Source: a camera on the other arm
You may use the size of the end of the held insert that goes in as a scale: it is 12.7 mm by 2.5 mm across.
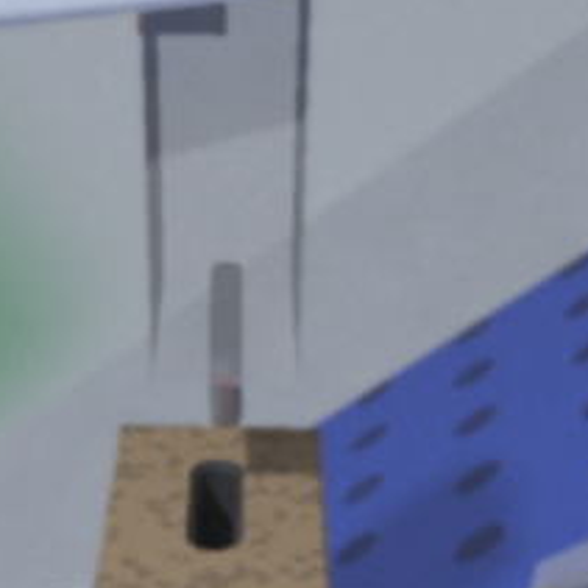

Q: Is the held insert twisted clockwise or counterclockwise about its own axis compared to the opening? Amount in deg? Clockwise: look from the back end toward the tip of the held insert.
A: Counterclockwise, 1°
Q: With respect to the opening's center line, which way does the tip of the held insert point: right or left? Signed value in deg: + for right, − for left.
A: 0
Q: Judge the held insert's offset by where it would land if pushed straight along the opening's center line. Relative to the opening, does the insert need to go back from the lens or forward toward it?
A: Forward toward the lens, 7.5 mm.
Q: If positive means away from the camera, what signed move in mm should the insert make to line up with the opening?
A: -7.5 mm
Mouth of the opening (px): [215, 503]
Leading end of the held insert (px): [226, 394]
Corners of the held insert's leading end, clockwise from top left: [212, 363], [241, 363], [241, 427], [210, 427]
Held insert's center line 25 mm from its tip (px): [226, 74]
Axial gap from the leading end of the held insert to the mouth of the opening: 5.9 mm
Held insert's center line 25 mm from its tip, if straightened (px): [226, 74]
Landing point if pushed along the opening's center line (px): [226, 458]
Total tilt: 0°
